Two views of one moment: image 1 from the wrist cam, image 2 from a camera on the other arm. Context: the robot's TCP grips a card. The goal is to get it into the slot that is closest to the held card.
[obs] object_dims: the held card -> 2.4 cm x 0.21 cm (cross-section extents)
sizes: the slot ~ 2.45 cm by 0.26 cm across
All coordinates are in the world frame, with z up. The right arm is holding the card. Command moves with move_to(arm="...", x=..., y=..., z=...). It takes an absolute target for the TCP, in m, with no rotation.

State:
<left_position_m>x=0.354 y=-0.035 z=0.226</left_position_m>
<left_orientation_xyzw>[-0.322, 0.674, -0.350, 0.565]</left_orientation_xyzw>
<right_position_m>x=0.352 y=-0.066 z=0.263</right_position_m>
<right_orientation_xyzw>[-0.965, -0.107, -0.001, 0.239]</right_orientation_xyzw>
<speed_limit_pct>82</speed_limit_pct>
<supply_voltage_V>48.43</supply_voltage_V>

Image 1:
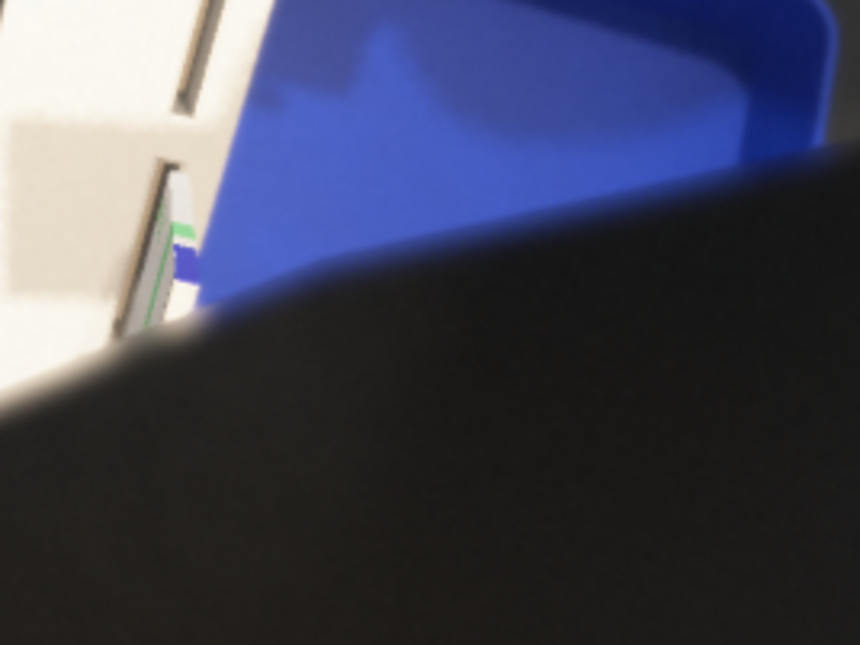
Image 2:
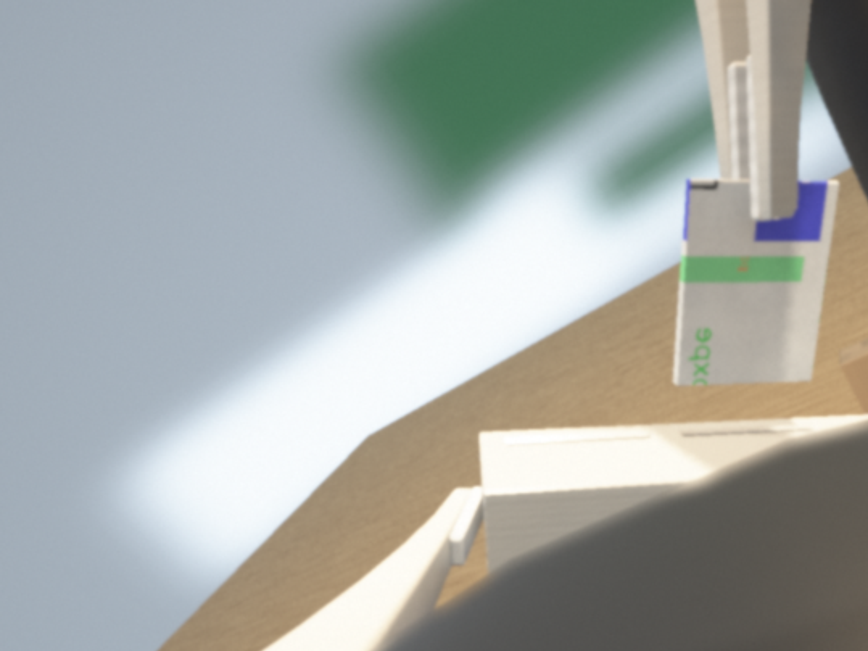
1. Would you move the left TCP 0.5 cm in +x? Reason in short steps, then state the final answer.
Now at x=0.354 y=-0.035 z=0.226
Move by x=0.005 y=0.000 z=0.000
x: 0.354 + 0.005 = 0.359
y: -0.035 + 0.000 = -0.035
z: 0.226 + 0.000 = 0.226
Final answer: move_to(arm="left", x=0.359, y=-0.035, z=0.226)
